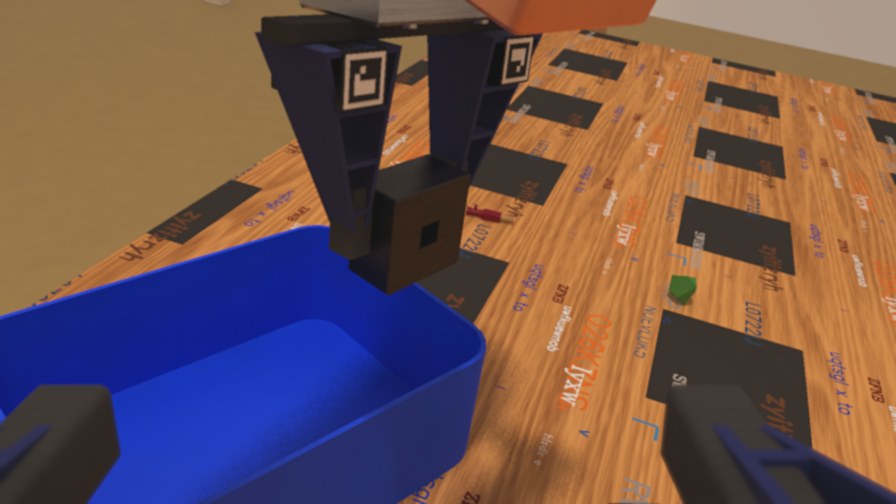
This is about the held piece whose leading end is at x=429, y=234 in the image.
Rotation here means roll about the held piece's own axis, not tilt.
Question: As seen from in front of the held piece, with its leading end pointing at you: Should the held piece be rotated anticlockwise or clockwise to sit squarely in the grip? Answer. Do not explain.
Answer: clockwise
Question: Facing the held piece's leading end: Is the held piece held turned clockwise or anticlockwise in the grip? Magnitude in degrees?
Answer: 4° anticlockwise
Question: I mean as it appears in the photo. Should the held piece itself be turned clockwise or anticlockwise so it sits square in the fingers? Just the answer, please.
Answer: clockwise
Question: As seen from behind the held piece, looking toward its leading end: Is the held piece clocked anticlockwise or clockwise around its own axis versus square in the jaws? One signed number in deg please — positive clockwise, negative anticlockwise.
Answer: +4
